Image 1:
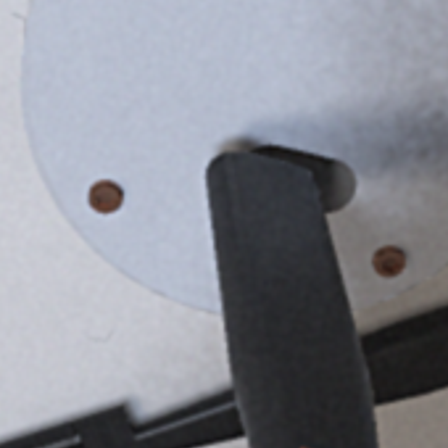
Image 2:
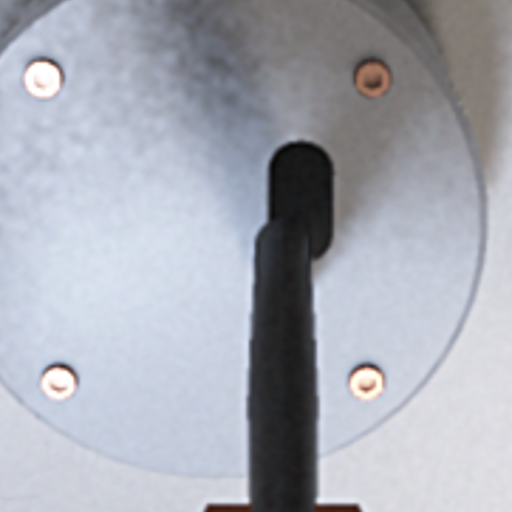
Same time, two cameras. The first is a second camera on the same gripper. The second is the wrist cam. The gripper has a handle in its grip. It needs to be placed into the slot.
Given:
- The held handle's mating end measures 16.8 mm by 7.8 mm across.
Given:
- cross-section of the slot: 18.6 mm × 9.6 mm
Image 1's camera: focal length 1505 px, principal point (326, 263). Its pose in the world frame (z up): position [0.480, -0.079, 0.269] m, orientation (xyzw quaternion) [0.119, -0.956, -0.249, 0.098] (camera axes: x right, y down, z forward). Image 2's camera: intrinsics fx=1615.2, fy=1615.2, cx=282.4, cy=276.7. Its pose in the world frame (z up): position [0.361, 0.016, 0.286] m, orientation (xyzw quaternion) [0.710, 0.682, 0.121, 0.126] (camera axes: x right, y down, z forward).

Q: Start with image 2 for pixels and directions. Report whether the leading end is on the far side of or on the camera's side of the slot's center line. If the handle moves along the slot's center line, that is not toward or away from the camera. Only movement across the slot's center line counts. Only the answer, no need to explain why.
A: Far side

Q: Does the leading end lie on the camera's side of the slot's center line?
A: No

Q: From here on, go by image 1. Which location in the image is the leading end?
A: (259, 170)

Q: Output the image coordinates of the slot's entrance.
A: (298, 179)

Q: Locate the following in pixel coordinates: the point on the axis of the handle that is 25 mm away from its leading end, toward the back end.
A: (276, 254)

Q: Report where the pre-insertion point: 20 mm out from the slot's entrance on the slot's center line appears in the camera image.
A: (313, 243)

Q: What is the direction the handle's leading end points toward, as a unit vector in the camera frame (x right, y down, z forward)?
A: [-0.13, -0.50, 0.86]

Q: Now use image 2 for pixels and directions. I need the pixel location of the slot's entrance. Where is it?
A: (300, 203)

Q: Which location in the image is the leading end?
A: (282, 265)

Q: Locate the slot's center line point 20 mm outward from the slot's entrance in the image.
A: (302, 249)

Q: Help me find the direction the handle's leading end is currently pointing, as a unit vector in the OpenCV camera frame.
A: [0.00, -0.34, 0.94]

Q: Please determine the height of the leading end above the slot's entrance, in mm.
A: 6

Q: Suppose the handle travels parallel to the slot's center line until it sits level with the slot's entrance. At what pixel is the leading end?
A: (282, 253)

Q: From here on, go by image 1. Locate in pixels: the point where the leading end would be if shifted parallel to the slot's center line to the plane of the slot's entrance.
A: (256, 153)
